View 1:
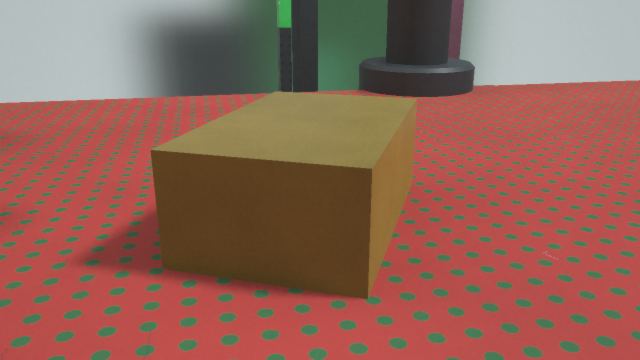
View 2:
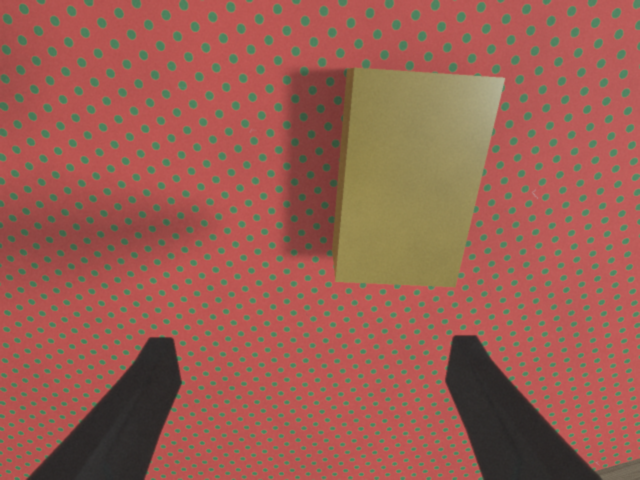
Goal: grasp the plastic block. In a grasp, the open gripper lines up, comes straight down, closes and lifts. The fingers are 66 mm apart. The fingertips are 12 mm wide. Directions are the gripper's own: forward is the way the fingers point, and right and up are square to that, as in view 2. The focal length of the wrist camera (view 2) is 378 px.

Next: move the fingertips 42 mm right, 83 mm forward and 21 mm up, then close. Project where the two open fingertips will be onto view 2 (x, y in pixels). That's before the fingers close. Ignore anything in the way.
[334, 184] and [489, 184]

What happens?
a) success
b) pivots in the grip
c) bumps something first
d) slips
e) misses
a

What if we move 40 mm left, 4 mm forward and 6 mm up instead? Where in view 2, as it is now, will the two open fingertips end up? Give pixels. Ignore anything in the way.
[16, 331] and [287, 329]

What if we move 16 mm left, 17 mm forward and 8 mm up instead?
[135, 297] and [374, 295]
